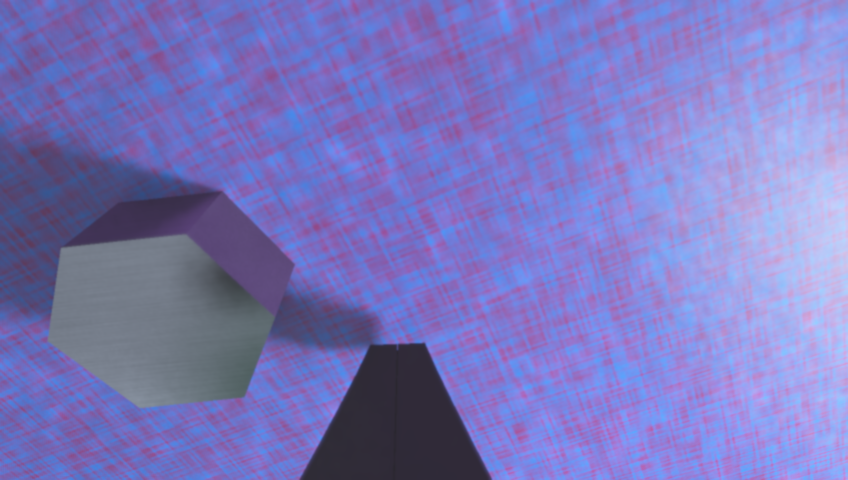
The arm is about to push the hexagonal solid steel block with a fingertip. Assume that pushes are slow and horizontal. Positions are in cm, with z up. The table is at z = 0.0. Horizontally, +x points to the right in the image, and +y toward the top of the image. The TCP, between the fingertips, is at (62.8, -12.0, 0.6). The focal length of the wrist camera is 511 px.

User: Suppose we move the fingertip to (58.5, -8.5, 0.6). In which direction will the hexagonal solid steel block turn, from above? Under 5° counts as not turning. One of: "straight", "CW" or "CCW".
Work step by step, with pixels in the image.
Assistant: The push goes from (398, 358) to (187, 234).
In the image, it goes mostly left.
The center of mass is at (181, 299). Projected to the push's height, it's at (188, 289).
The push's line passes above the center of mass.
Pushing left, above the center of mass, turns it counterclockwise.
Answer: CCW

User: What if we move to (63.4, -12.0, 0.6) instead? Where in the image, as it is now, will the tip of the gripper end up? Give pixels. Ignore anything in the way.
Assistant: (422, 358)

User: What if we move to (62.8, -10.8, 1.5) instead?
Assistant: (396, 342)
